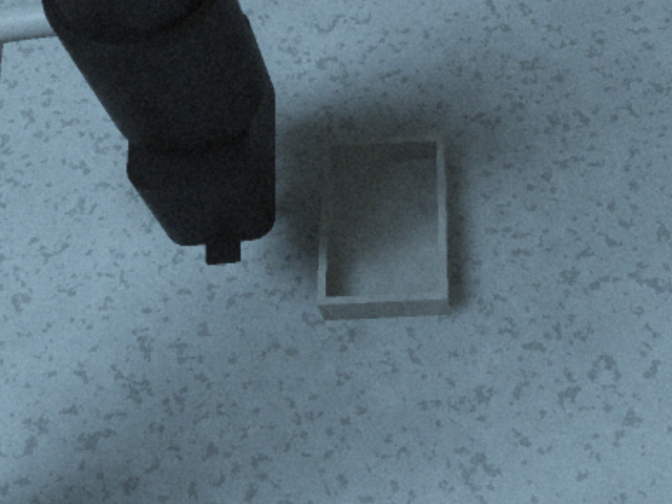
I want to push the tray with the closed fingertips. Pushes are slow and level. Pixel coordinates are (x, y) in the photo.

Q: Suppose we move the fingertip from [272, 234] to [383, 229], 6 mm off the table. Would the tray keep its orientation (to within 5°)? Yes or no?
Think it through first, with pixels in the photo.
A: In the photo, it goes mostly right.
The center of mass is at [385, 228].
The push's line passes through the center of mass.
Pushing right, through the center of mass, slides it with almost no turn.
Answer: Yes
